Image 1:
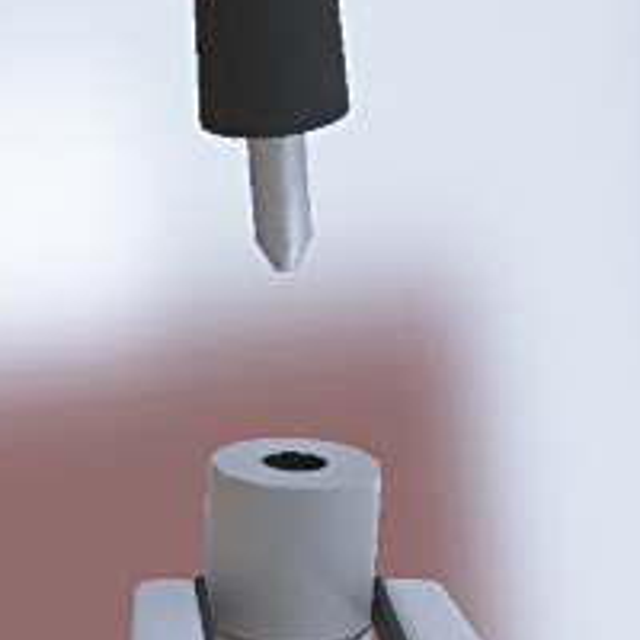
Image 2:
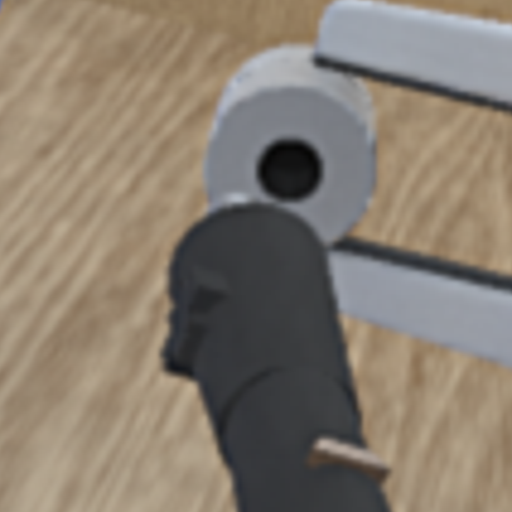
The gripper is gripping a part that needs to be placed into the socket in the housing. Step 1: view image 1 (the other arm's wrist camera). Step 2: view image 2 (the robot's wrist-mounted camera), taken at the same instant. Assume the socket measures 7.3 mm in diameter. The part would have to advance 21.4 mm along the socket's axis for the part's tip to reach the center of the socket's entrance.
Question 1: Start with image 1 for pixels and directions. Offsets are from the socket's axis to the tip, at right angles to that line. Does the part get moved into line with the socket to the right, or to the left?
right

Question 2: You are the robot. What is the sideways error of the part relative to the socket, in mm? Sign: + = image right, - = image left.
-2.1 mm

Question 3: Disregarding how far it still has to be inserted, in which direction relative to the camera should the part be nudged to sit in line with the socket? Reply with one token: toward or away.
toward

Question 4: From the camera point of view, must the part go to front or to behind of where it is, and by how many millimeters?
To front, 5.4 mm

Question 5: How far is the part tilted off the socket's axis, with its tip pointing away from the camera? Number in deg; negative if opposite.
+12
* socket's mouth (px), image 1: [294, 461]
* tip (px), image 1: [285, 266]
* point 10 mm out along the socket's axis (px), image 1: [299, 377]
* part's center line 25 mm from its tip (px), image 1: [269, 46]
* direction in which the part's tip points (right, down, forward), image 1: [0.14, 0.85, 0.51]
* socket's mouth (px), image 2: [289, 170]
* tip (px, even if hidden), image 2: [229, 209]
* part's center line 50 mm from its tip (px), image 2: [288, 429]
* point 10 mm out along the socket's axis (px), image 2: [287, 188]
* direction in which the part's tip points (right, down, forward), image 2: [-0.02, -0.49, 0.87]
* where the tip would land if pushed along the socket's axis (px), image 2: [238, 169]
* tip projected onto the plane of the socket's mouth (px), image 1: [276, 447]

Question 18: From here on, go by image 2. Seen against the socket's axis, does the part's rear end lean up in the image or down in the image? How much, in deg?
down, 10°

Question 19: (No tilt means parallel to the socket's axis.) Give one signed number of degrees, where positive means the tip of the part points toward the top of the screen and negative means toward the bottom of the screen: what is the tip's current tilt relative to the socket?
10
